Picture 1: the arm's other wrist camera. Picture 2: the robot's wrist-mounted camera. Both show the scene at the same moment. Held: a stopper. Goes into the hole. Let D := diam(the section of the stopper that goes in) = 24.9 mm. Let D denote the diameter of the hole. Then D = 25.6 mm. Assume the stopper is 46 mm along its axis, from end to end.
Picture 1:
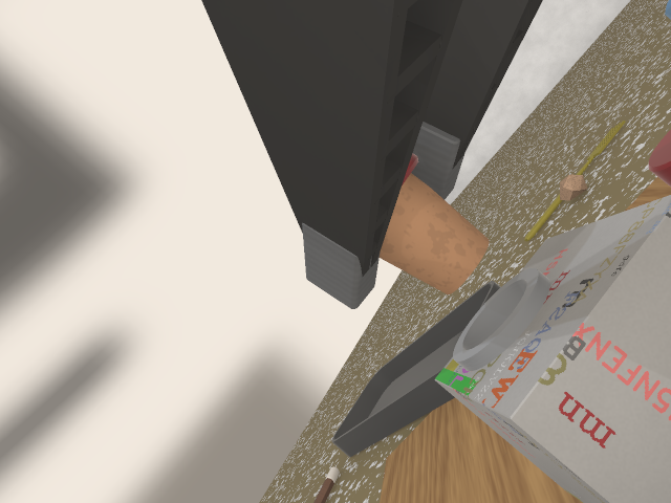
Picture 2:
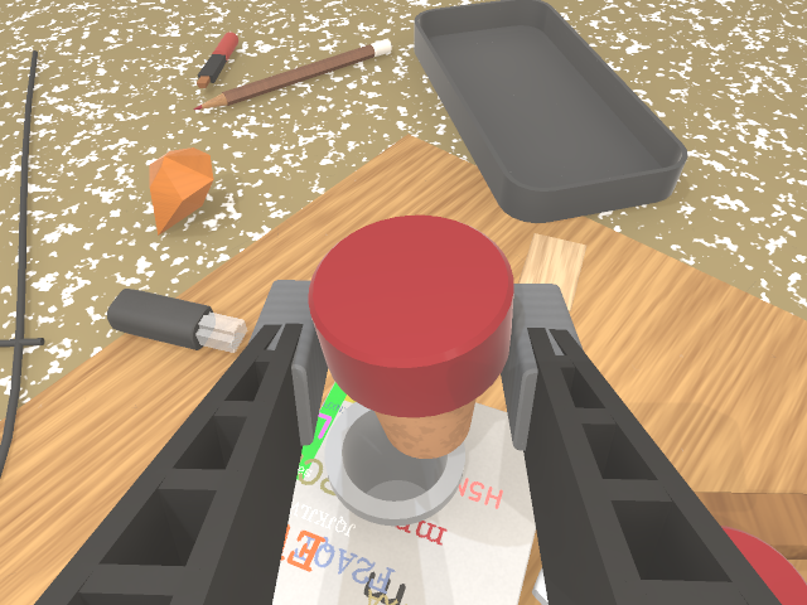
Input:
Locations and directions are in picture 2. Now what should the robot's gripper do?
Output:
Swing the stopper's back end 5° right, pivoting on its tip. Shift the stopper 7 mm left and 1 mm to the near side. Then push it straight in.
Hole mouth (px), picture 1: [493, 314]
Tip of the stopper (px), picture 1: [467, 266]
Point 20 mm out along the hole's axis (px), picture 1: [438, 268]
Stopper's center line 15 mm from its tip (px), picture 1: [424, 237]
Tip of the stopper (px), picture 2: [426, 418]
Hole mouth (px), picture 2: [394, 450]
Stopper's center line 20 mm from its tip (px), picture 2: [420, 367]
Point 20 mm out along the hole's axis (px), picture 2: [393, 406]
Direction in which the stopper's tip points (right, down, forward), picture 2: [0.10, 0.65, 0.76]
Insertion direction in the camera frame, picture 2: [0.01, 0.64, 0.76]
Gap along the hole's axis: 13 mm
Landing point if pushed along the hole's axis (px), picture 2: [425, 446]
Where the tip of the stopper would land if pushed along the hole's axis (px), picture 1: [503, 296]

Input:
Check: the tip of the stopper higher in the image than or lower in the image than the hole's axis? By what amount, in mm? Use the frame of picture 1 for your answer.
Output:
6 mm higher

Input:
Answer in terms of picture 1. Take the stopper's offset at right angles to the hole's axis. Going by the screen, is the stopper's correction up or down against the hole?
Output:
The correction is down on the screen.
